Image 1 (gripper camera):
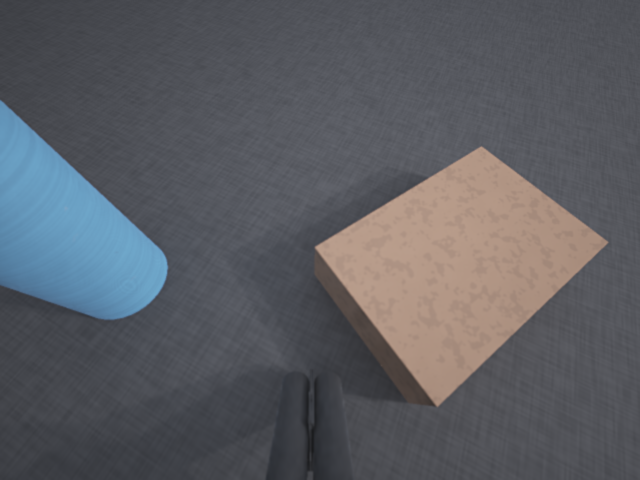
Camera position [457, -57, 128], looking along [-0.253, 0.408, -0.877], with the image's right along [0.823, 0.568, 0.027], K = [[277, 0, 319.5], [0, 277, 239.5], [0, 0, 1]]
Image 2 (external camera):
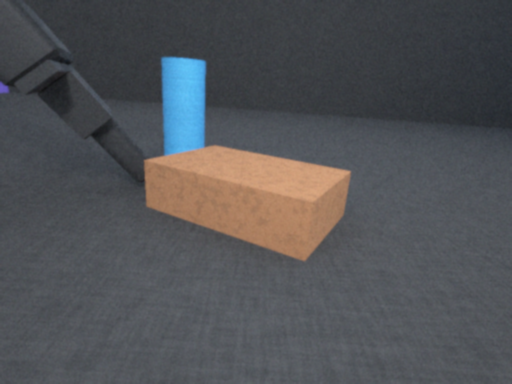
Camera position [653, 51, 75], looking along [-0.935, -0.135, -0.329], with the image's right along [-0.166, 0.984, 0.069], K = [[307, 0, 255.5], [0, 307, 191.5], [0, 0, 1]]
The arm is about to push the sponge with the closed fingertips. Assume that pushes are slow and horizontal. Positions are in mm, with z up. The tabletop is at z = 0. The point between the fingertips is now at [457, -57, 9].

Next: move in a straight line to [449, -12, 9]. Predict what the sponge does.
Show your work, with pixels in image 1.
The push goes from [311, 388] to [356, 285].
In image 1, it goes mostly up.
The center of mass is at [449, 259]. Projected to the push's height, it's at [444, 264].
The push's line passes left of the center of mass.
Pushing up, left of the center of mass, turns it clockwise.
Answer: It slides, and turns clockwise by about 10° (seen from above).

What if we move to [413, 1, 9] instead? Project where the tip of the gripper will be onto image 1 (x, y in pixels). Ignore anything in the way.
[308, 225]

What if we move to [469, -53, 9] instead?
[345, 400]
